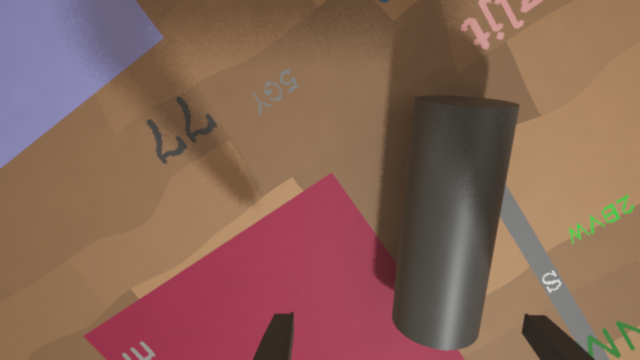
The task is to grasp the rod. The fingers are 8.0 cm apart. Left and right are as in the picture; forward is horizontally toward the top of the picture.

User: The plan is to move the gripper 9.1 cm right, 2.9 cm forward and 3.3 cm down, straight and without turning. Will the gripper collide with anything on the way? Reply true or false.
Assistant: true
